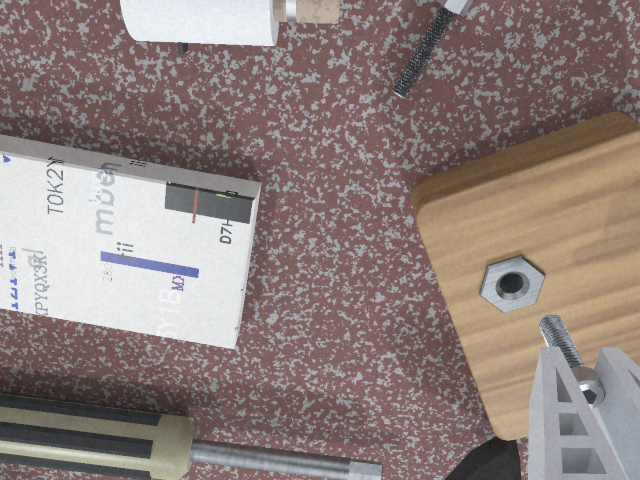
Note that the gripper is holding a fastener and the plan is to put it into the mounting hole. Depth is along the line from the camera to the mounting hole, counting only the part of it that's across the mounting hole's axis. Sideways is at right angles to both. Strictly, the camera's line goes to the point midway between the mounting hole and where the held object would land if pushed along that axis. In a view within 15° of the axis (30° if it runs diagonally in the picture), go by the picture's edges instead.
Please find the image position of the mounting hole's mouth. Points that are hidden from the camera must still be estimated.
(512, 286)
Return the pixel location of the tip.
(550, 322)
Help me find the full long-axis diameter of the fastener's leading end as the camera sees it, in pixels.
23
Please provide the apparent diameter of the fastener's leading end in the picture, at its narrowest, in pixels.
17
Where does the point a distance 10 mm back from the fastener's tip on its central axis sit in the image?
(564, 353)
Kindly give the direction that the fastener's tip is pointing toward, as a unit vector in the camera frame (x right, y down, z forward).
[0.03, -0.50, 0.86]
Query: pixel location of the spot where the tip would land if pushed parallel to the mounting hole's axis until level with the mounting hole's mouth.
(532, 286)
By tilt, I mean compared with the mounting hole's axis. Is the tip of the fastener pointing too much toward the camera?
Yes
